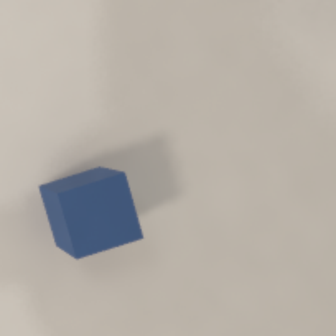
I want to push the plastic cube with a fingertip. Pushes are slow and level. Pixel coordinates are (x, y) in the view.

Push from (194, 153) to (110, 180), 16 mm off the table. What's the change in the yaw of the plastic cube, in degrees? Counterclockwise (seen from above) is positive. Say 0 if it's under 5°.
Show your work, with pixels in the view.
In the view, it goes mostly left.
The center of mass is at (88, 211). Projected to the push's height, it's at (94, 213).
The push's line passes above the center of mass.
Pushing left, above the center of mass, turns it counterclockwise.
Answer: 28
